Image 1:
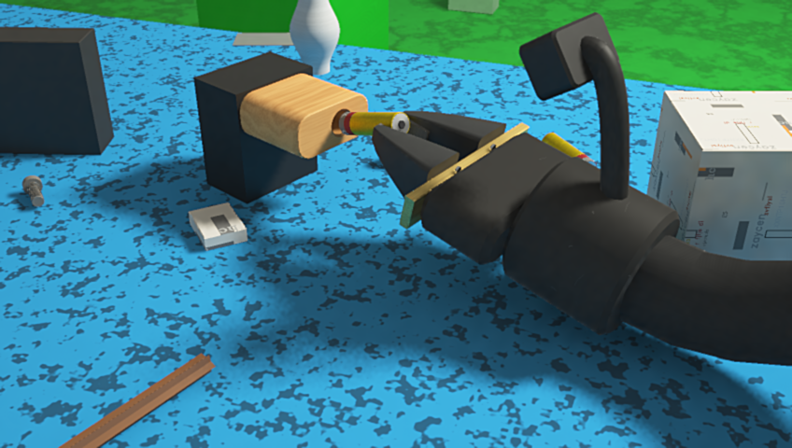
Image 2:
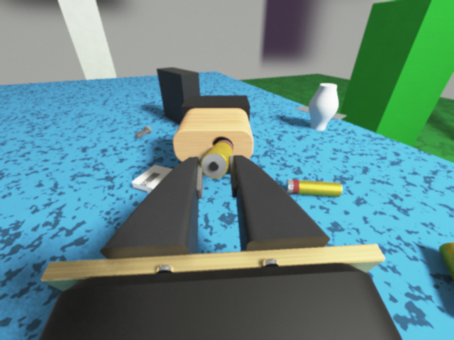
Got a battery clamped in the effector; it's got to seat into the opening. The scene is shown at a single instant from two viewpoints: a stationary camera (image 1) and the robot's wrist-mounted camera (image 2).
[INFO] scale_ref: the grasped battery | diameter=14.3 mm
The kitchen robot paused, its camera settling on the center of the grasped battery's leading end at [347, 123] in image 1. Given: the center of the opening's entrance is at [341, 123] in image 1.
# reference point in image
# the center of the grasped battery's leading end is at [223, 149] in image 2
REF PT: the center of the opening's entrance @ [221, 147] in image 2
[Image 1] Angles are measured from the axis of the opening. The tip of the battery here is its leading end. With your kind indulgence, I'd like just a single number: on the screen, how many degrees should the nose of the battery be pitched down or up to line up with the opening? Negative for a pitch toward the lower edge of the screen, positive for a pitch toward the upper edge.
+12.3°
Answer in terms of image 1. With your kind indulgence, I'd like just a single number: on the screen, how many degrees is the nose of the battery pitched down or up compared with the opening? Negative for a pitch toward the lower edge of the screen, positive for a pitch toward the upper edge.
-12.3°
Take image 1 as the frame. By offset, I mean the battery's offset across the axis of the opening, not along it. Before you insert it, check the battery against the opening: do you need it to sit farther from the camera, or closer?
Closer
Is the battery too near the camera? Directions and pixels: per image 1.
No
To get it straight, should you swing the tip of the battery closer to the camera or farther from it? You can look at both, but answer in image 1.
closer
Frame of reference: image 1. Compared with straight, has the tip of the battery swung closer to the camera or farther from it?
farther
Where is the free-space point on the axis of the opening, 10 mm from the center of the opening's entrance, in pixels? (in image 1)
[353, 127]
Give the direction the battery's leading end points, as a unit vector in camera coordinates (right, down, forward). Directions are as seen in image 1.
[-0.65, -0.10, 0.75]
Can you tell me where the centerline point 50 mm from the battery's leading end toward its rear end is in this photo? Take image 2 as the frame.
[214, 165]
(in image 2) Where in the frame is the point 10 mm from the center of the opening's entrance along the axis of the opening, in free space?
[221, 153]
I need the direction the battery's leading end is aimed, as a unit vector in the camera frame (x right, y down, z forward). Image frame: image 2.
[0.08, -0.27, 0.96]
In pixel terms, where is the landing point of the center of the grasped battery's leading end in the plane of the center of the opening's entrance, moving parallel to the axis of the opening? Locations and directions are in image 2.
[223, 147]
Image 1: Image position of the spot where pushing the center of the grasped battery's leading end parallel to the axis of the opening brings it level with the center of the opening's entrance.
[344, 122]
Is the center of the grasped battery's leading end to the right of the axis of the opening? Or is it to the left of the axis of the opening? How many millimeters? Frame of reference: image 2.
Right, 1.8 mm
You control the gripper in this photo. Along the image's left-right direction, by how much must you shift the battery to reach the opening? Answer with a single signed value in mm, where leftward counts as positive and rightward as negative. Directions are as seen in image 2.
+1.8 mm
